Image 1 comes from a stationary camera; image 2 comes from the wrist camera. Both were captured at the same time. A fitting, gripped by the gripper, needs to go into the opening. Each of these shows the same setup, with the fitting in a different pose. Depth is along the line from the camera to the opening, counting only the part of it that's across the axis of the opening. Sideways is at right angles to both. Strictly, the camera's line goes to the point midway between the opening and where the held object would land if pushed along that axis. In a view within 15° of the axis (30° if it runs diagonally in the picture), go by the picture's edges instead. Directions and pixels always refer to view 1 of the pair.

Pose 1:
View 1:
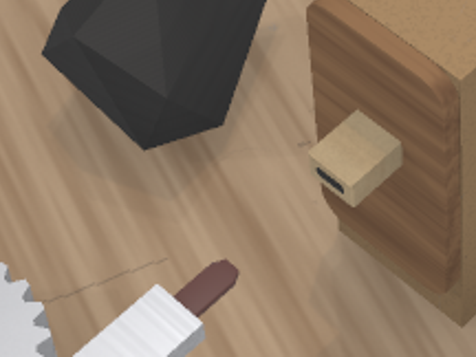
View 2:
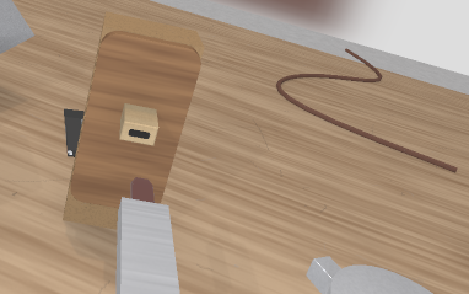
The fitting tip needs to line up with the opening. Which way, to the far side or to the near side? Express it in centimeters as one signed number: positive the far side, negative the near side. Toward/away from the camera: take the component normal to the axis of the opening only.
0.00
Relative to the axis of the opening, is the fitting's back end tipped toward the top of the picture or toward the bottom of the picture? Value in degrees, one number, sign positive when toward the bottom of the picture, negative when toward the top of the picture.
0
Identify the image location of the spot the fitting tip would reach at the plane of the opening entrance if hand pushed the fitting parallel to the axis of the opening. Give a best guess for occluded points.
[330, 180]
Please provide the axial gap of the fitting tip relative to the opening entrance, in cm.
2.65

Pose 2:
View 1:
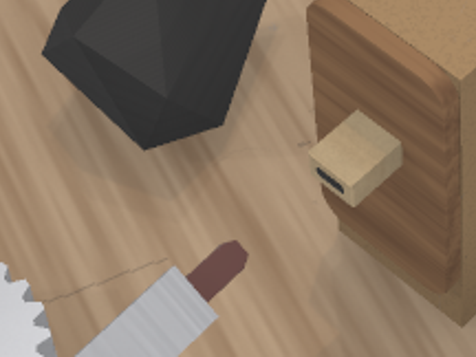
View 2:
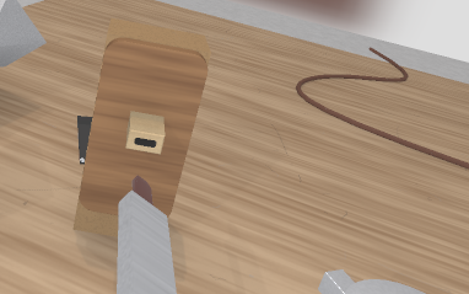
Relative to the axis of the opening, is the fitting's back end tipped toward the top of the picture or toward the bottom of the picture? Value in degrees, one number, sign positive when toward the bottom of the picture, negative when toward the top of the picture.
2
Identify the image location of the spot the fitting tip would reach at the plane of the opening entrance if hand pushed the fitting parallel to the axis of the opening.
[325, 174]
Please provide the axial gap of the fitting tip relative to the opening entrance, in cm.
2.28

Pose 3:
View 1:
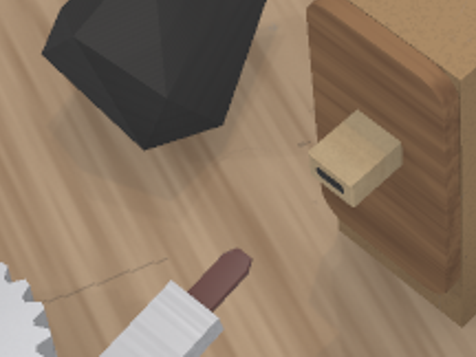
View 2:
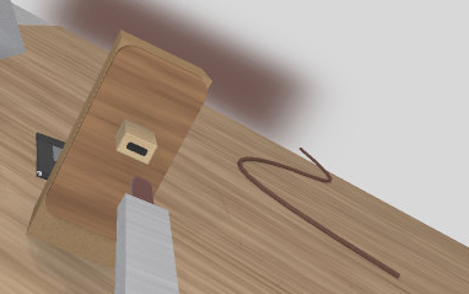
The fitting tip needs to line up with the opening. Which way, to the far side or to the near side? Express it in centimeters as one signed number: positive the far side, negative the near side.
0.00
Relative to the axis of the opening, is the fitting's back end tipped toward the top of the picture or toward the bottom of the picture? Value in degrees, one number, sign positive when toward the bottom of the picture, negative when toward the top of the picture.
6
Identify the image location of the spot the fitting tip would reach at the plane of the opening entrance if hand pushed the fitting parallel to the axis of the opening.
[329, 179]
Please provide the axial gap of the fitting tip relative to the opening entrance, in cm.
2.30
